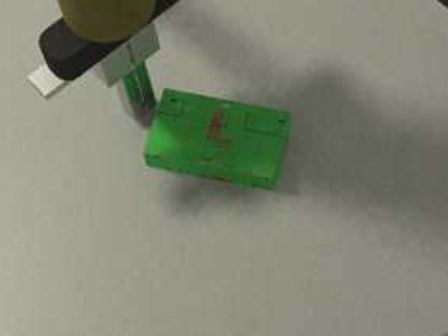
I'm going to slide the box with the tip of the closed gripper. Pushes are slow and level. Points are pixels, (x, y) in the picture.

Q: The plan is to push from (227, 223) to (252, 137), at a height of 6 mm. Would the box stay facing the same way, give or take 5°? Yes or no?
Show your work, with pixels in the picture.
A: In the picture, it goes mostly up.
The center of mass is at (218, 139).
The push's line passes right of the center of mass.
Pushing up, right of the center of mass, turns it counterclockwise.
Answer: No
